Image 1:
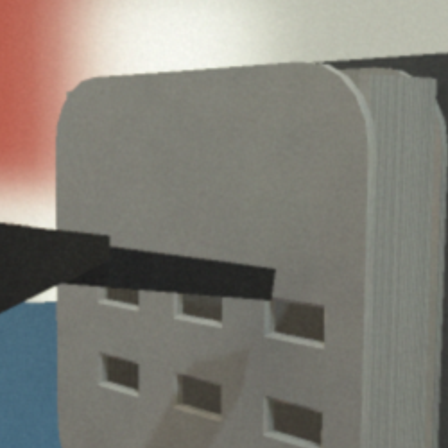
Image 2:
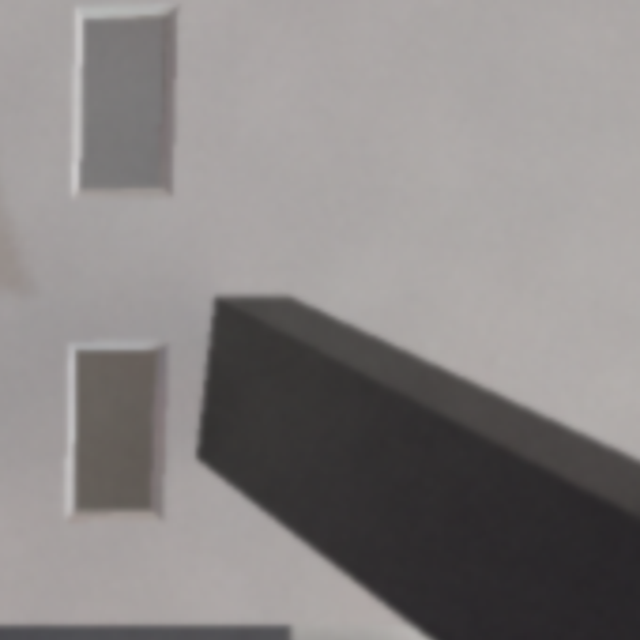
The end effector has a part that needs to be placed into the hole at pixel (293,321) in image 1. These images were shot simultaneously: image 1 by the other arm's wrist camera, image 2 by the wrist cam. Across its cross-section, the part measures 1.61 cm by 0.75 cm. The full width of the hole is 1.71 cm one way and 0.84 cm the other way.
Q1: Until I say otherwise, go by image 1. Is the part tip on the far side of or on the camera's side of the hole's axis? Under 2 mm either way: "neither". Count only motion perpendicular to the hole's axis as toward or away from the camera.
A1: far side
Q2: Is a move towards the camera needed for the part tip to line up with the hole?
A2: yes
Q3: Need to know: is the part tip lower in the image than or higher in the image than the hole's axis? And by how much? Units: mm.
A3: higher, 11.2 mm
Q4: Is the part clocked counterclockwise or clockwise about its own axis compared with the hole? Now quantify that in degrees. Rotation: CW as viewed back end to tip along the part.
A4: clockwise, 2°
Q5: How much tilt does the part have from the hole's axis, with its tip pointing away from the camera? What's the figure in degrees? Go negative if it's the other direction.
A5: 13
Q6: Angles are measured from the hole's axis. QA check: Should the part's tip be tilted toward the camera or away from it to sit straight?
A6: The tip should be tilted 13° toward the camera.
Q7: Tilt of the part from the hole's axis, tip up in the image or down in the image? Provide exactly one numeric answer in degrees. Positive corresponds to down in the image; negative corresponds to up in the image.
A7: 7
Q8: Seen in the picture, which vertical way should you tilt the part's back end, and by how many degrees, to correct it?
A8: Down, 7°
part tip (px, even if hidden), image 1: (246, 280)
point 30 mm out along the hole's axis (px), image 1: (201, 338)
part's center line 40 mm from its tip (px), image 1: (139, 268)
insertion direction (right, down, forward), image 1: [0.75, -0.07, 0.66]
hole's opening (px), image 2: (116, 432)
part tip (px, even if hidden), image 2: (237, 375)
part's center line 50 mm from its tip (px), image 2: (512, 544)
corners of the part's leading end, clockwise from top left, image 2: (219, 304), (271, 304), (253, 443), (203, 444)
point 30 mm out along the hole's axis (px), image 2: (172, 463)
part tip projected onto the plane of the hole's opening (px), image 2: (215, 370)
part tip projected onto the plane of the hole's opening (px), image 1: (274, 276)
